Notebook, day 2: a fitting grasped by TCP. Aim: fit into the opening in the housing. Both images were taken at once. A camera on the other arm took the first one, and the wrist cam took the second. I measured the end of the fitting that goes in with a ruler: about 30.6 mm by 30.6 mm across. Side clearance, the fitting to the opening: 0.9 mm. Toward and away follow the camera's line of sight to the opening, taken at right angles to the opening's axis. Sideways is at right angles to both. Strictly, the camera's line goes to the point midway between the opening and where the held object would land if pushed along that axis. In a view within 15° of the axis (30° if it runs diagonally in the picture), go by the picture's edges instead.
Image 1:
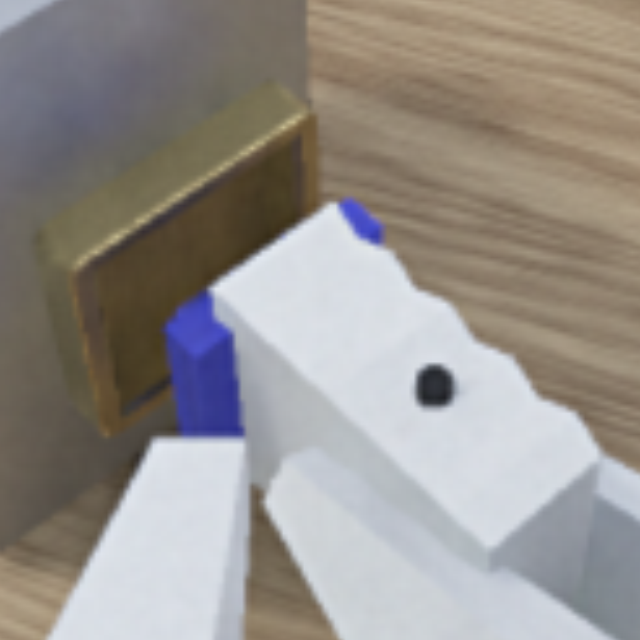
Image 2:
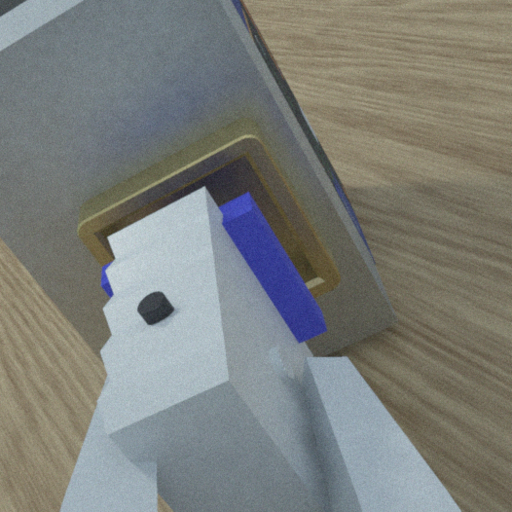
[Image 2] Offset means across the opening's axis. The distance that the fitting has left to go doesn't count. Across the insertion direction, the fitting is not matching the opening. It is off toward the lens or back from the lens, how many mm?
Toward the lens, 0.6 mm.
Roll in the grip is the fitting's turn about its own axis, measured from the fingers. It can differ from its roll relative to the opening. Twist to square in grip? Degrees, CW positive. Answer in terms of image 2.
+31°
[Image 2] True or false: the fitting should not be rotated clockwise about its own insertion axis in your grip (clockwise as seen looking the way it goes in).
False
